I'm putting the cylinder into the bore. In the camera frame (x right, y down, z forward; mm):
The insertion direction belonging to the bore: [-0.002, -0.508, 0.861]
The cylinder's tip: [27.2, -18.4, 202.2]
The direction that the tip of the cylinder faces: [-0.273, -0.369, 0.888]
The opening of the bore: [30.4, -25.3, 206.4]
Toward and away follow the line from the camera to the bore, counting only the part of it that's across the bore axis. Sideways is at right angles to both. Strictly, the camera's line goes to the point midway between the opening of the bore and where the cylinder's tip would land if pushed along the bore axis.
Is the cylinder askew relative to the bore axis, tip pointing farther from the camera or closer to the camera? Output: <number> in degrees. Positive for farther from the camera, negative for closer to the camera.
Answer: +2
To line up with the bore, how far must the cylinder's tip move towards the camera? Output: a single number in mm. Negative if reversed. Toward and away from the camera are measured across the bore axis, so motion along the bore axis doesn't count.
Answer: +2
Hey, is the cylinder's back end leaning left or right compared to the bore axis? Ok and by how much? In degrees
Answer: 17 deg right
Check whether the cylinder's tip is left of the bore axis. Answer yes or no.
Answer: Yes
